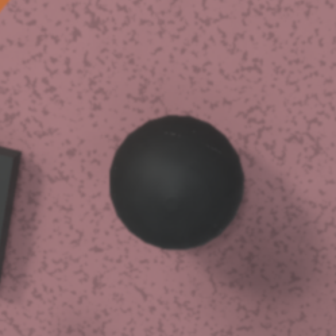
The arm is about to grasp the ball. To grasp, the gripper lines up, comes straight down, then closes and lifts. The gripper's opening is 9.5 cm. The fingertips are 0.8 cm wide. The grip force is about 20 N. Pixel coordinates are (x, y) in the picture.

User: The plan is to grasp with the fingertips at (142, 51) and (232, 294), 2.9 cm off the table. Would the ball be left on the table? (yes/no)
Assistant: no
